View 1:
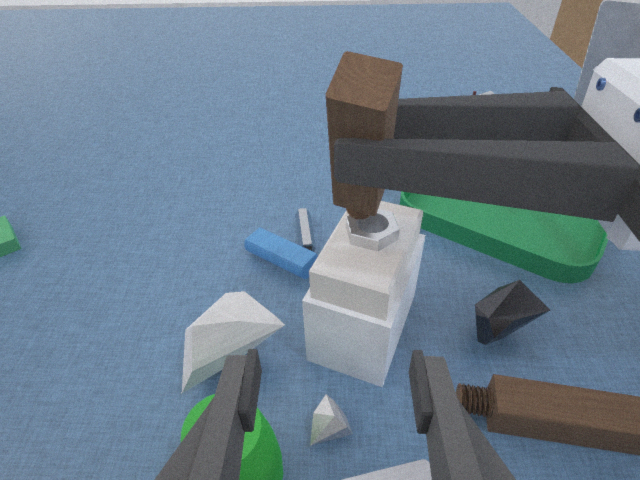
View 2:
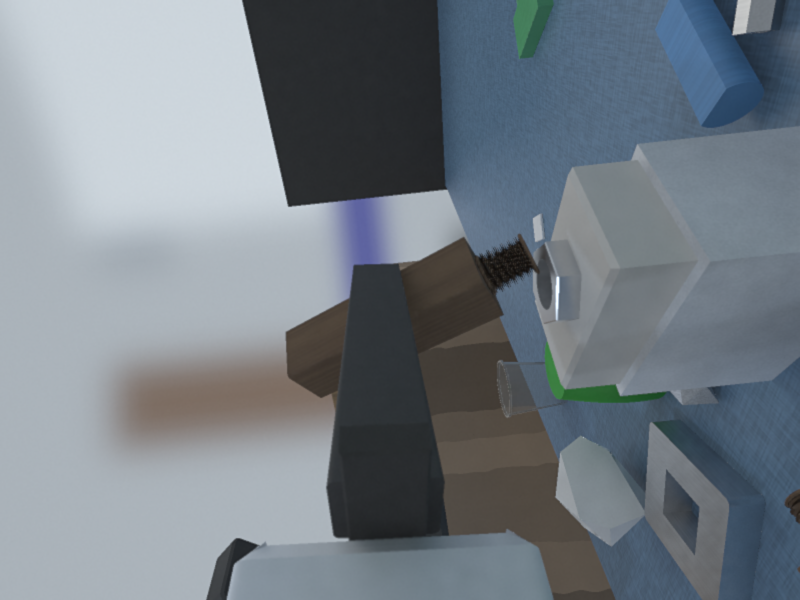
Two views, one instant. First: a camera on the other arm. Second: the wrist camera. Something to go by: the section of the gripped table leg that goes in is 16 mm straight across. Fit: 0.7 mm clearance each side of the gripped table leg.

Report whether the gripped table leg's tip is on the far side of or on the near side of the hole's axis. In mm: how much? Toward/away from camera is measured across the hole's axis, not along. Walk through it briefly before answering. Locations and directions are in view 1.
View 1: tip at [359, 207], hole at [372, 222]
View 2: tip at [530, 252], hole at [543, 284]
Let g be the gap along the axis, d the offset away from view 1's camera, and s the offset to the right in view 1
s ≈ -7.2 mm
In view 1 it looks 7.8 mm out along the axis: 0.78 g + 0.63 d + 0.01 s = 7.8
In view 2 it looks 3.3 mm out along the axis: 0.96 g - 0.17 d - 0.23 s = 3.3
Solving: g = 3.2 mm, d = 8.5 mm
Answer: Far side, 8.5 mm
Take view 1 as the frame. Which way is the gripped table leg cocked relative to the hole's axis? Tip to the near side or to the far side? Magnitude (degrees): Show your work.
If it were straight, the gripped table leg would be seen about 53° from end-on
It's seen about 28° from end-on
Its tail end leans 53 - 28 = 25° to the near side, so its tip points to the far side
Answer: Far side, 25°
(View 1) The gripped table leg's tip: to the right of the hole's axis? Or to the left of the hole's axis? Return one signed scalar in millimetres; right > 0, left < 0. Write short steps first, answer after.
Tip at [359, 207], hole at [372, 222]
Gap along the axis ≈ 3.2 mm
Pushed straight in, it lands at [359, 212]
Its miss has a component of 13.3 px left
Scale that way ≈ 1.85 px/mm
Offset = 13.3 / 1.85 = 7.2 mm
Answer: -7.2
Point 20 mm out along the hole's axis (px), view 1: [374, 191]
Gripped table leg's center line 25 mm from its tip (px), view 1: [360, 183]
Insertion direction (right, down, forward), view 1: [0.02, 0.74, 0.68]
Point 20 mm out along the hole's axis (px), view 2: [485, 290]
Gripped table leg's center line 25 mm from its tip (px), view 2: [464, 285]
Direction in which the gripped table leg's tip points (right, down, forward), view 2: [0.86, -0.44, -0.27]
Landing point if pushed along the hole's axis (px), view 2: [539, 251]
